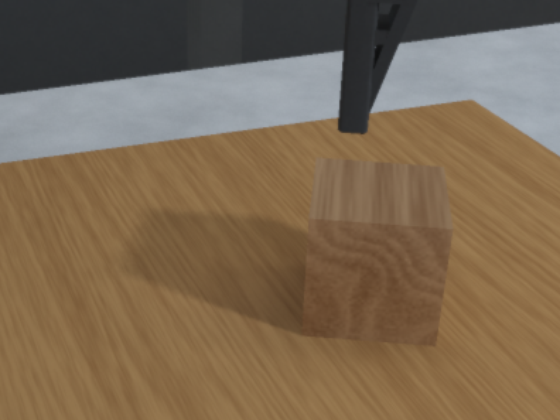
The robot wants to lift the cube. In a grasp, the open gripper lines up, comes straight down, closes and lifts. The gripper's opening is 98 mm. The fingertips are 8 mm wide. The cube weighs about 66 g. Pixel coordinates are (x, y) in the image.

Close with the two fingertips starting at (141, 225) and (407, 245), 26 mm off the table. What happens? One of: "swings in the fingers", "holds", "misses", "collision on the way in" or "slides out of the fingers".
collision on the way in
